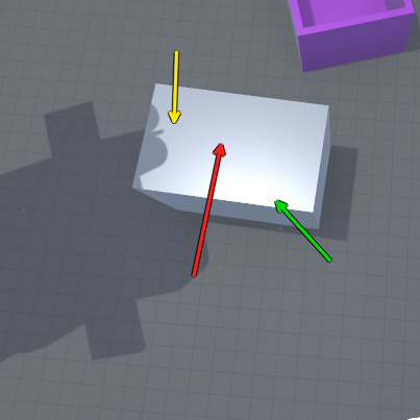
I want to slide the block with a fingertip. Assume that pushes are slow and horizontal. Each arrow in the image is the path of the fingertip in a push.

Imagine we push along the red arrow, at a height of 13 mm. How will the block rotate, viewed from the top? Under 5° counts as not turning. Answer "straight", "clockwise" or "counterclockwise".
clockwise
